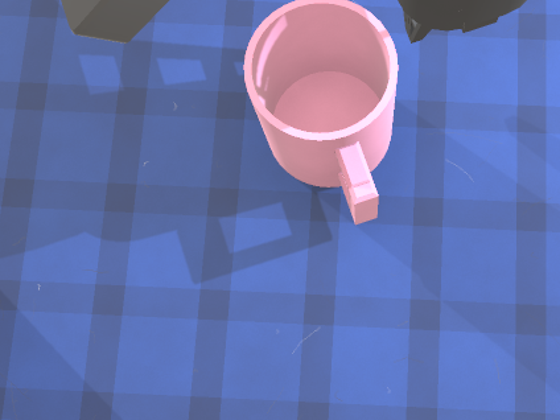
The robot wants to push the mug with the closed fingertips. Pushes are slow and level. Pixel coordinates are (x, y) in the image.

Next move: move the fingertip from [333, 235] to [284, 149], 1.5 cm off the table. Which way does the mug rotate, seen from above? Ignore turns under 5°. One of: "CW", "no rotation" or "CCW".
CW
